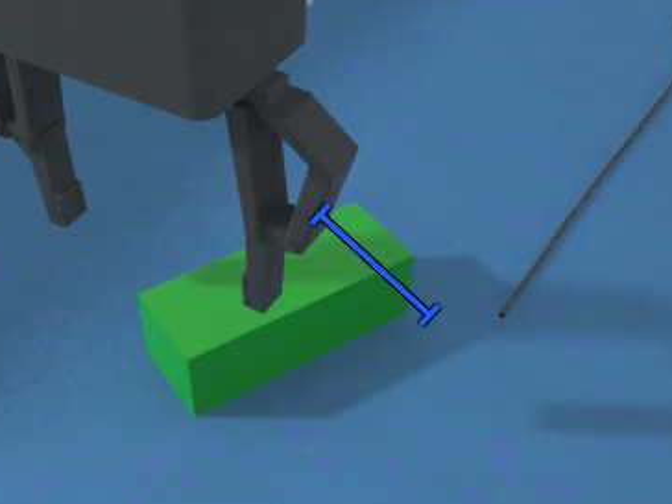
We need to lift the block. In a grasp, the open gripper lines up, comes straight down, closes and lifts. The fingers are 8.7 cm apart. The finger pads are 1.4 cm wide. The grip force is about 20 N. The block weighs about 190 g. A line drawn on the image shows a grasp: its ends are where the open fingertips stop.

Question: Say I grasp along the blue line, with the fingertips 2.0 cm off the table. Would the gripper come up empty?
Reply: No.
